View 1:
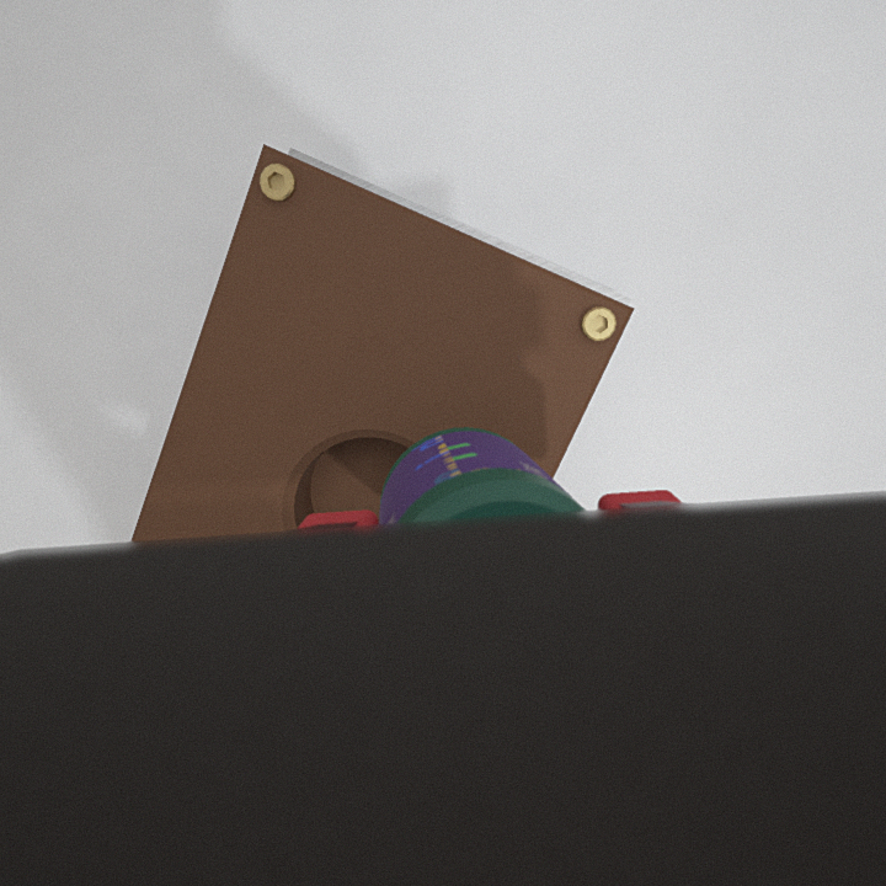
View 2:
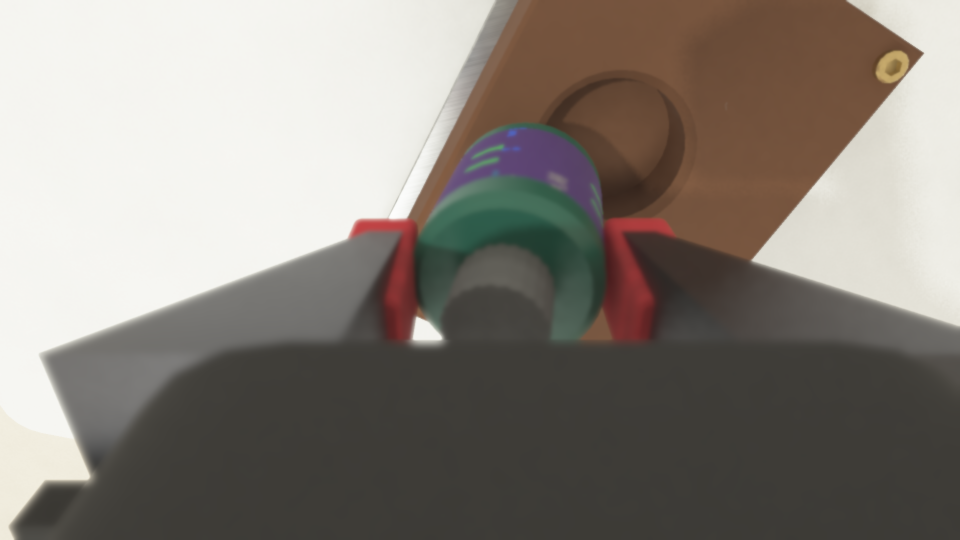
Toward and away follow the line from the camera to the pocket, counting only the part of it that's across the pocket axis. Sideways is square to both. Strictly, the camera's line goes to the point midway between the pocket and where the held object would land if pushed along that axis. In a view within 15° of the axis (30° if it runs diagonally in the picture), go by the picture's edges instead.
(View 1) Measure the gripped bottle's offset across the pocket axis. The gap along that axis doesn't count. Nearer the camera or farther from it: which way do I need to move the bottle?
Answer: Farther from it.

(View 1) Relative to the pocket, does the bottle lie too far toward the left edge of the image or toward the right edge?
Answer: It lies too far toward the right edge.

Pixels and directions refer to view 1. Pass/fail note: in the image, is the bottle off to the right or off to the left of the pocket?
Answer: Off to the right

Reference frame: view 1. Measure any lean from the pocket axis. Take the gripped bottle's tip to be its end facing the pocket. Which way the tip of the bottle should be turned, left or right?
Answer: It should be turned to the right.

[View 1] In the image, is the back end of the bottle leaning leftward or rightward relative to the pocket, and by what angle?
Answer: Rightward, 8°

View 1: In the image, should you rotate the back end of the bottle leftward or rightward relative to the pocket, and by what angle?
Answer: Leftward, 8°

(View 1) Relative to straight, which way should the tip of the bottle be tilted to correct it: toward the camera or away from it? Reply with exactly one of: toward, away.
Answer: toward
